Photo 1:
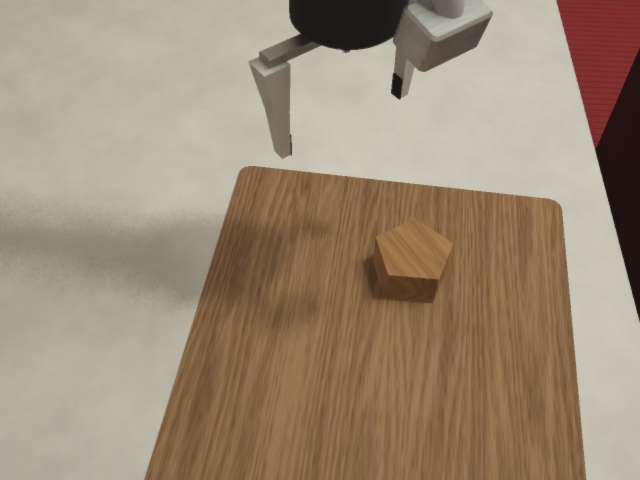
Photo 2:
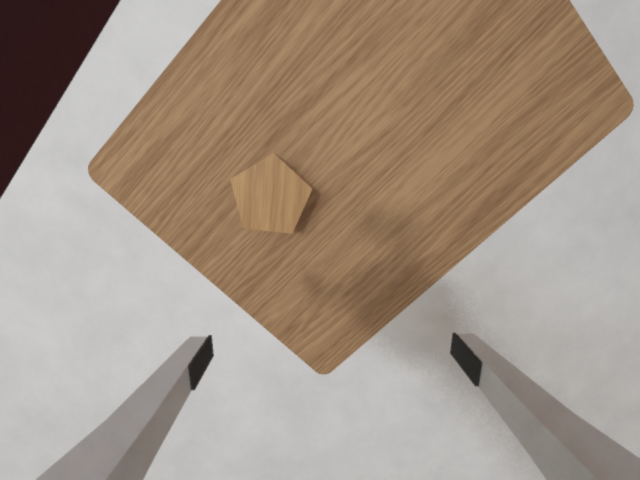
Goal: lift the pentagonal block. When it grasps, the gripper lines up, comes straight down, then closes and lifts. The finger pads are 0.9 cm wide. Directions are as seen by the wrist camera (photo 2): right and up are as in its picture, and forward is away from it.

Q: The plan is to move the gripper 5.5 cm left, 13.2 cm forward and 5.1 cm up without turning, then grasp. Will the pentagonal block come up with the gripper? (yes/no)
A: no

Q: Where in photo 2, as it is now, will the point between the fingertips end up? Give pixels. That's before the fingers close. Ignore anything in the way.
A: (259, 222)

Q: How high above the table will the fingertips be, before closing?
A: 0.5 cm
